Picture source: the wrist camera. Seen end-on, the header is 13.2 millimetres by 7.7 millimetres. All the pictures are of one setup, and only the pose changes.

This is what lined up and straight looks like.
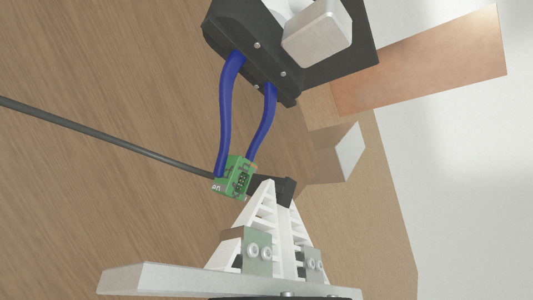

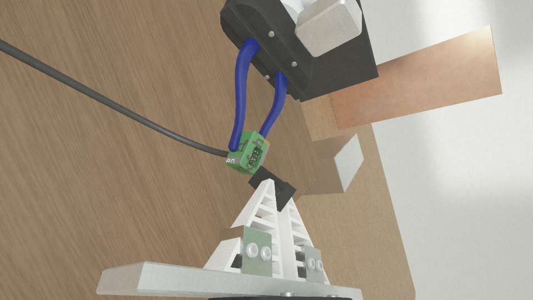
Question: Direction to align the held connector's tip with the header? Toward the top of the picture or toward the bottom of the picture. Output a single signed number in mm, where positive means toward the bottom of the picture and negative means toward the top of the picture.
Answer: -12
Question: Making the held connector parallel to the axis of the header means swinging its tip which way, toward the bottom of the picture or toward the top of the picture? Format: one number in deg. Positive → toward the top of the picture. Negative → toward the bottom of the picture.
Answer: -19
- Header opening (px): (255,157)
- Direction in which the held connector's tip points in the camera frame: [-0.51, -0.31, 0.80]
